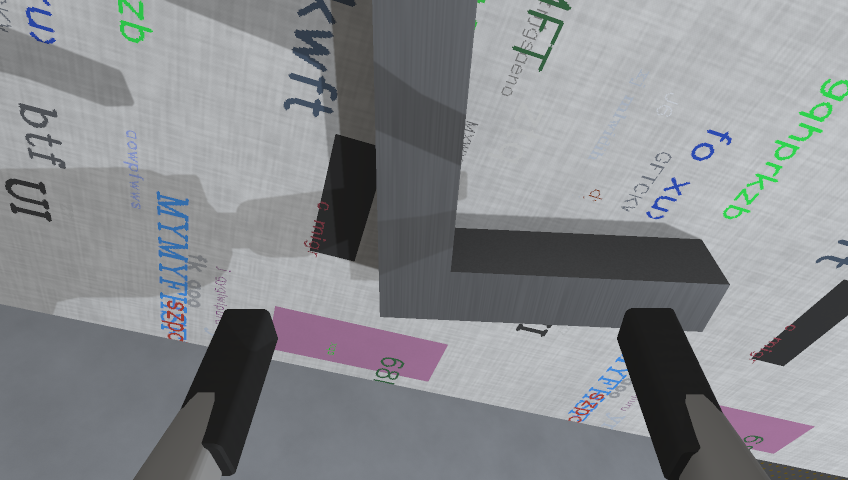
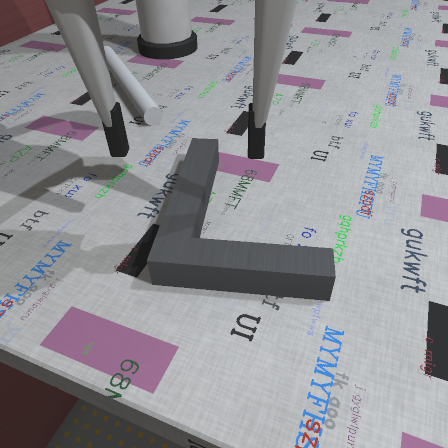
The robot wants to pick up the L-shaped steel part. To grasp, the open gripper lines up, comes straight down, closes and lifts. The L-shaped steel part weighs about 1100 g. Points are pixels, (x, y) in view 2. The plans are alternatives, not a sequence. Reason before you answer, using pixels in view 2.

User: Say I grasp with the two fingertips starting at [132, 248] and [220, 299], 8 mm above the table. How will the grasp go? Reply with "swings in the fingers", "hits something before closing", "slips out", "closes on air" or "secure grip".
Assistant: Way in: clear.
The fingers overlap it by 16 mm from their tips.
They meet a corner or a slope.
That's too steep for friction to hold.
Answer: slips out

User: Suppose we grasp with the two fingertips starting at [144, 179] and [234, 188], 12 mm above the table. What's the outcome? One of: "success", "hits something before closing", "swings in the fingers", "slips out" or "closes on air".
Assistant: Way in: clear.
The fingers overlap it by 12 mm from their tips.
Width at the pads: 24 mm
Once gripped, the pads press on it about 5° from head-on.
Weight: about 1100 g
Center of mass: [213, 224], 51 mm horizontally from the middle of where it's gripped
That's more twist than the pads can resist.
Answer: swings in the fingers

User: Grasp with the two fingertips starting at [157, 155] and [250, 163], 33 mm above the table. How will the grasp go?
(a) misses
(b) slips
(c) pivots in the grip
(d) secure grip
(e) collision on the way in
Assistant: Way in: clear.
Between the pads: nothing. They close 9 mm short of it.
Answer: a

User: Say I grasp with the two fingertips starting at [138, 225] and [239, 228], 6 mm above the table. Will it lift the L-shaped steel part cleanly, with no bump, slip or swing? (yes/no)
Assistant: Way in: clear.
The fingers overlap it by 19 mm from their tips.
Width at the pads: 24 mm
Once gripped, the pads press on it head-on.
Weight: about 1100 g
Center of mass: [213, 224], 22 mm horizontally from the middle of where it's gripped
The pads can hold that.
Answer: yes
